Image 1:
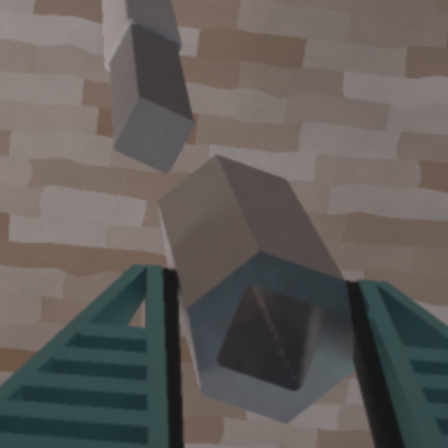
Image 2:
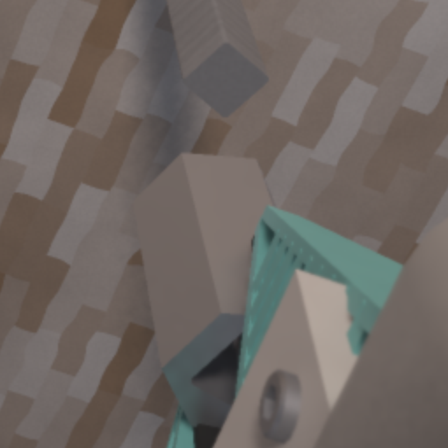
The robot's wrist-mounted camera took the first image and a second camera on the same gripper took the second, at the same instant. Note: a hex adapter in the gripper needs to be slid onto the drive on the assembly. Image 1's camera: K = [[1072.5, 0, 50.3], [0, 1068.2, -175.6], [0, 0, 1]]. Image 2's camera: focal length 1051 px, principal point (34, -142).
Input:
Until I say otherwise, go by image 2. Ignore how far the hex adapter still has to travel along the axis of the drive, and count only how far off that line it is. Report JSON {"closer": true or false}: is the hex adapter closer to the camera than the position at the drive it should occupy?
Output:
{"closer": false}
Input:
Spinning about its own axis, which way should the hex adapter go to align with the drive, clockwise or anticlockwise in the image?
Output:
It should go clockwise.
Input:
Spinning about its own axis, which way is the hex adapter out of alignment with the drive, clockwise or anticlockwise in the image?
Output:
It's out anticlockwise.
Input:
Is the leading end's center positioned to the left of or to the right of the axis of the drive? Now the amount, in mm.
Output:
Left, 6.8 mm
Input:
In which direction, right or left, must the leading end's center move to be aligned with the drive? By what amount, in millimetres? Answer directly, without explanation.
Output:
Right, 6.8 mm
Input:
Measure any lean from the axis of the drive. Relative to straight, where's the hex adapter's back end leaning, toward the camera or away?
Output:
It's leaning away from the camera.
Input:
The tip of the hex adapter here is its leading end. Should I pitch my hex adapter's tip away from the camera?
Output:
Yes.
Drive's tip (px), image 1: (154, 135)
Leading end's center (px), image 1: (227, 224)
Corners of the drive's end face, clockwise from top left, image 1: (139, 96), (196, 122), (168, 175), (112, 149)
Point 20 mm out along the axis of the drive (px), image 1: (163, 204)
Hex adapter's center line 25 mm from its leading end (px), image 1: (269, 329)
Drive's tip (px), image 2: (225, 80)
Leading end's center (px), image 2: (206, 206)
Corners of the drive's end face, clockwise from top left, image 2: (180, 81), (226, 40), (271, 79), (225, 119)
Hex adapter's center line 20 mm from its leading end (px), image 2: (237, 325)
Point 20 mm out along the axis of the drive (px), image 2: (247, 159)
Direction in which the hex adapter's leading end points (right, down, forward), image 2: [-0.03, -0.40, 0.92]
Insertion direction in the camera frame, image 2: [0.03, -0.32, 0.95]
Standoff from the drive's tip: 20.1 mm
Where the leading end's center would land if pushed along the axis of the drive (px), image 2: (189, 122)
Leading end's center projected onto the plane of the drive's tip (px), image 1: (210, 154)
